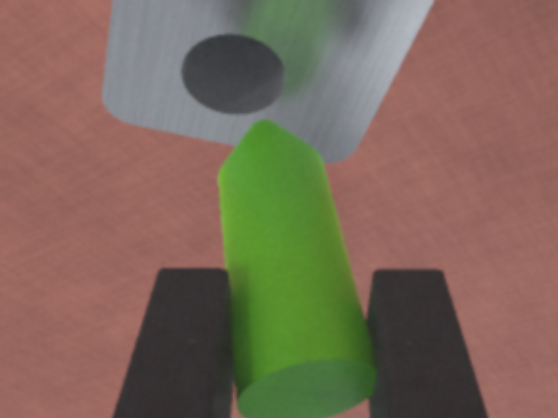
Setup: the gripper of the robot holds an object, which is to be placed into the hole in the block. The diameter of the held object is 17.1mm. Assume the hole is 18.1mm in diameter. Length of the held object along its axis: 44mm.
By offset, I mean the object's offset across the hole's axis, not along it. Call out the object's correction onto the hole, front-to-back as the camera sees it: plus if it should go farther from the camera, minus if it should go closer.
-7 mm

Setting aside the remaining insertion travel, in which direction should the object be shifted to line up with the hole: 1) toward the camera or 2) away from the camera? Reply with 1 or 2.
1

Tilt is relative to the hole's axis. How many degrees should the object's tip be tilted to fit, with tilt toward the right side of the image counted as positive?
10.0°

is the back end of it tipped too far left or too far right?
right

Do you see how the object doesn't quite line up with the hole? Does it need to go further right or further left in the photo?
It needs to go further left.
